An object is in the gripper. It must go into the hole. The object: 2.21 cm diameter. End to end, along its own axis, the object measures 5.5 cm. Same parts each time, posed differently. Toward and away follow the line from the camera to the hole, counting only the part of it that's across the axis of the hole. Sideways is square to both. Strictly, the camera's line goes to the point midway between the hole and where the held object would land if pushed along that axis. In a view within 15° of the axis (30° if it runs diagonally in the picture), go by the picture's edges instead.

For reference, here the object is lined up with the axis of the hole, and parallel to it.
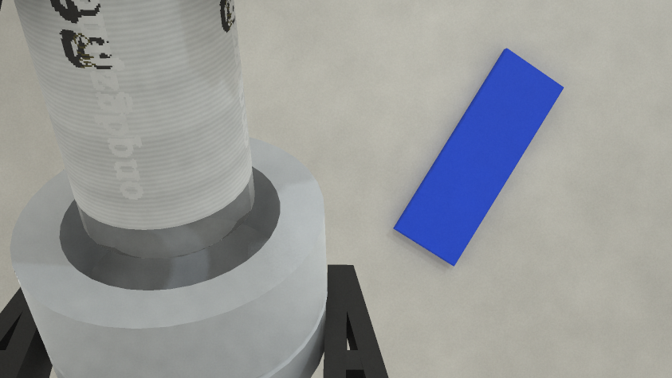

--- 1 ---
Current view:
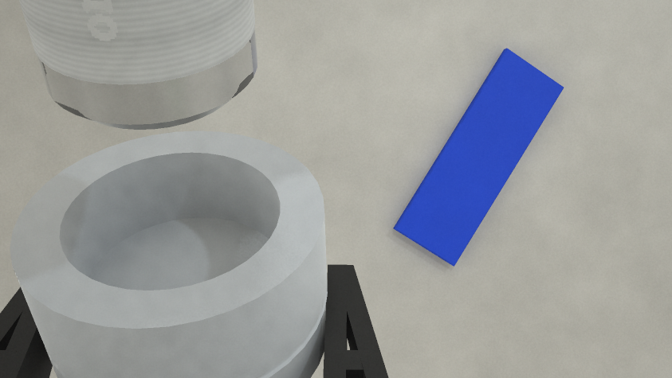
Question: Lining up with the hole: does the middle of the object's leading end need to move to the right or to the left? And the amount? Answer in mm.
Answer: Left, 1.2 mm
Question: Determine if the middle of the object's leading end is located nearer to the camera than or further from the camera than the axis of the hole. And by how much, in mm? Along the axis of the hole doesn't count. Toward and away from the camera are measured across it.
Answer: Nearer, 4.9 mm
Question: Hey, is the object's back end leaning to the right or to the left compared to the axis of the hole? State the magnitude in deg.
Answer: 0 deg
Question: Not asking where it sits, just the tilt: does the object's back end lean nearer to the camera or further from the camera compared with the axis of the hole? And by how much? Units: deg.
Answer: Nearer, 3 deg

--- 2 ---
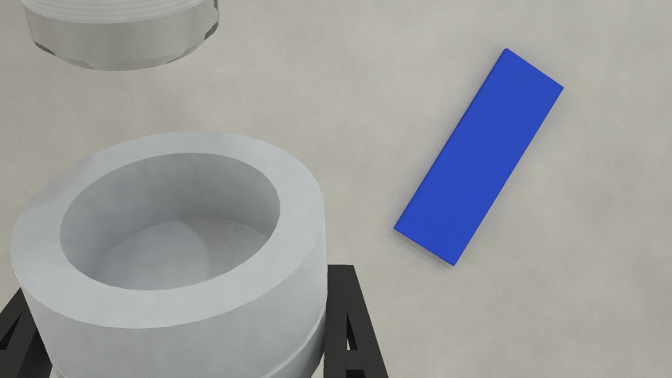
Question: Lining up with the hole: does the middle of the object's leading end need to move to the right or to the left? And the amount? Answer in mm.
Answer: Right, 0.7 mm
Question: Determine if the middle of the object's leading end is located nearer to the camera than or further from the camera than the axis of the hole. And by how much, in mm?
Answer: Further, 8.0 mm
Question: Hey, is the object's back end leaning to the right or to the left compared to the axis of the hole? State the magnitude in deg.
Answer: Right, 2 deg
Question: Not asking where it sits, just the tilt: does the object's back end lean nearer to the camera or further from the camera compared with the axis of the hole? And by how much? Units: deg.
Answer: Further, 1 deg

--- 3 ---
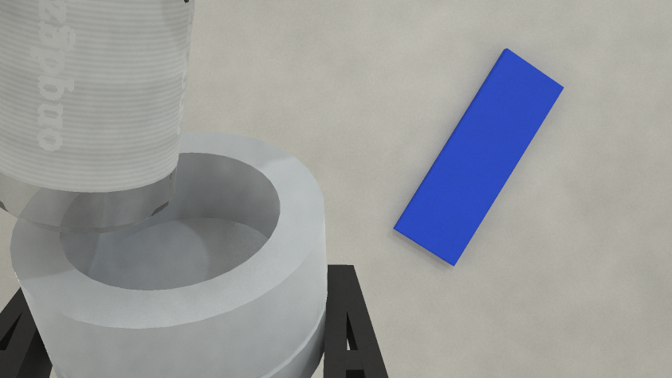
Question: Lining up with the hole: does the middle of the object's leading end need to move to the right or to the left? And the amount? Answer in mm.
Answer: Right, 10.3 mm
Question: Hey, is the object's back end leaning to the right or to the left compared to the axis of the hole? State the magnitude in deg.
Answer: Right, 15 deg
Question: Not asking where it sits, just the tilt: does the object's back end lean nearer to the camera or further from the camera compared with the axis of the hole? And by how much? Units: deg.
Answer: Further, 7 deg

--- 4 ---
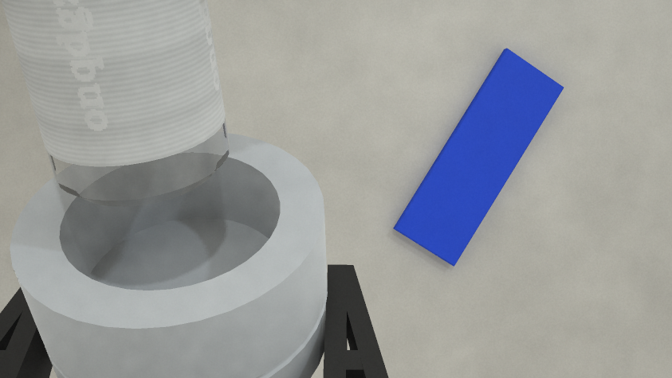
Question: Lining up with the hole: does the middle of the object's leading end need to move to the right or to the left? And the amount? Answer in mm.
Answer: Right, 2.0 mm
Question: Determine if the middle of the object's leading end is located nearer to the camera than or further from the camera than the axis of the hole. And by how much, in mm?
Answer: Further, 3.2 mm
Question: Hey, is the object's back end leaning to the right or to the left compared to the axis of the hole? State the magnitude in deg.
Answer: 0 deg
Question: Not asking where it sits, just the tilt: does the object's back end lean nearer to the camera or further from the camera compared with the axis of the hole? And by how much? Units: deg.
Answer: Further, 9 deg

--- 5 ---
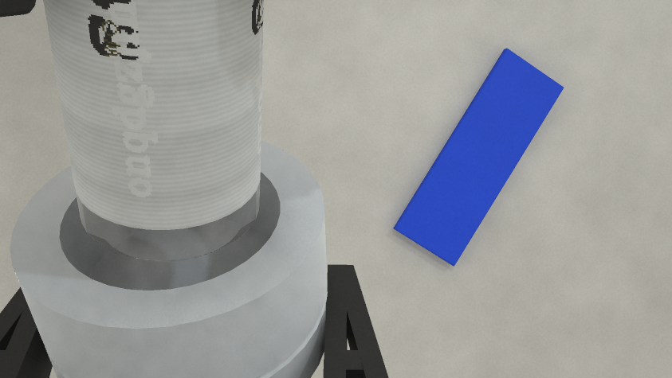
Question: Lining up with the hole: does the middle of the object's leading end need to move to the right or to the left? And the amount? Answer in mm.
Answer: 0.0 mm
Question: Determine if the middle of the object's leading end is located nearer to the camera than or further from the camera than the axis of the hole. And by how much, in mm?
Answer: Nearer, 2.5 mm
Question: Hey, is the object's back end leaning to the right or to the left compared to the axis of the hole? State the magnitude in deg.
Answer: Right, 6 deg
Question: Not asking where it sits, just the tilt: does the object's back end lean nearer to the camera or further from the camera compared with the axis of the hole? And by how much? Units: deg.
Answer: 0 deg

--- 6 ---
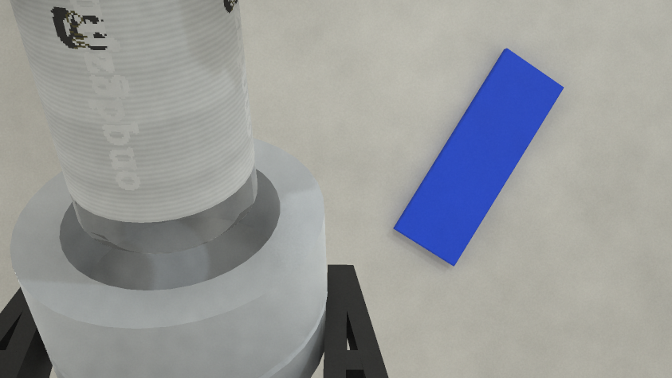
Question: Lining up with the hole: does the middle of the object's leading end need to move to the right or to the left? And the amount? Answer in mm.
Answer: 0.0 mm
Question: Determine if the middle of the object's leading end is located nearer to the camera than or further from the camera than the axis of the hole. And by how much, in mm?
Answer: Nearer, 3.0 mm
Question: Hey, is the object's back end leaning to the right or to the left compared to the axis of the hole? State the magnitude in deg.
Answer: 0 deg
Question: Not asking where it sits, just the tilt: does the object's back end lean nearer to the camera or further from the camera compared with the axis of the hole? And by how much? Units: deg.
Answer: 0 deg

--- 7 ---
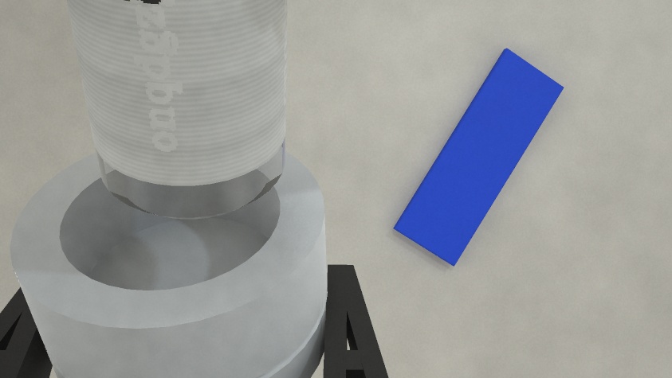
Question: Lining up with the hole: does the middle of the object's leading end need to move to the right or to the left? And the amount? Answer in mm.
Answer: Left, 3.8 mm
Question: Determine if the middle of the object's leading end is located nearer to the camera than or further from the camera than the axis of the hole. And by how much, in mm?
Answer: Nearer, 2.8 mm
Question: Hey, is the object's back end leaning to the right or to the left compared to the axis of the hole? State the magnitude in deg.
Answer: Right, 4 deg
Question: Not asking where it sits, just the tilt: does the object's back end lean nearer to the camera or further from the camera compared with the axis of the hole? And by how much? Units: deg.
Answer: Nearer, 2 deg
